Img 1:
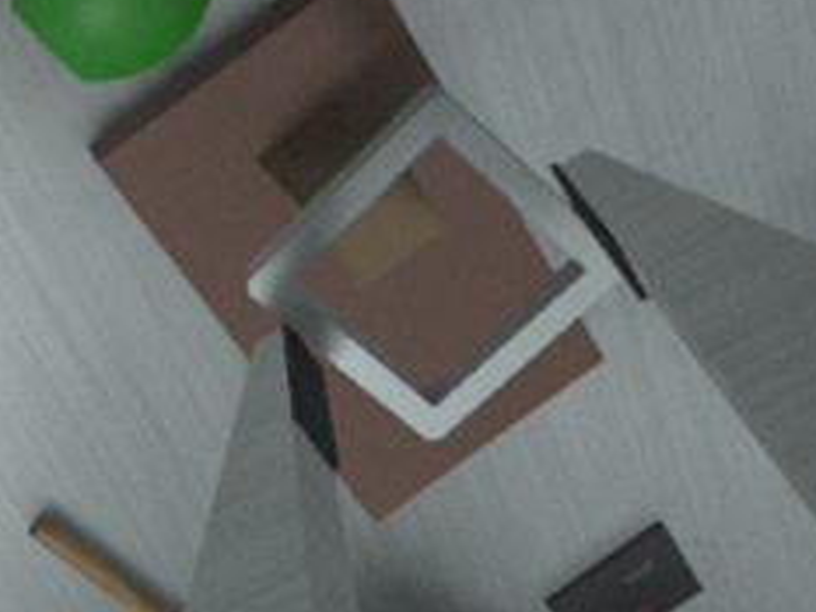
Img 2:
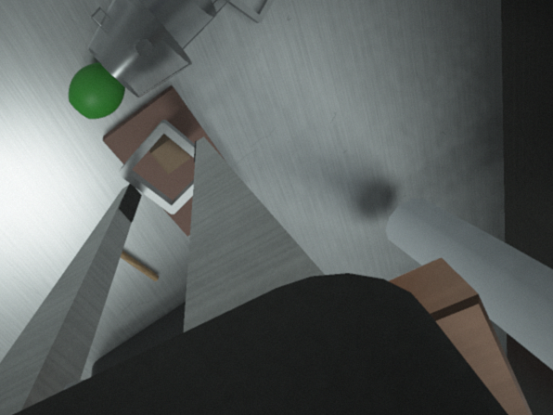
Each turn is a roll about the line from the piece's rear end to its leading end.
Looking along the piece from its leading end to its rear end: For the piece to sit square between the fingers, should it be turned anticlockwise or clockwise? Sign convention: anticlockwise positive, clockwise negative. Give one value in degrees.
14

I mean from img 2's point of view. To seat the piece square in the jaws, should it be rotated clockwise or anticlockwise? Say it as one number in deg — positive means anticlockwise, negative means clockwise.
-14

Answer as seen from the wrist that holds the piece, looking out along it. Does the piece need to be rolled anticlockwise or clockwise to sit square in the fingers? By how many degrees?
14° clockwise

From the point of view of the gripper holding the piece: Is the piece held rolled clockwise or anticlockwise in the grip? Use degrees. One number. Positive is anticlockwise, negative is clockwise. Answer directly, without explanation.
14
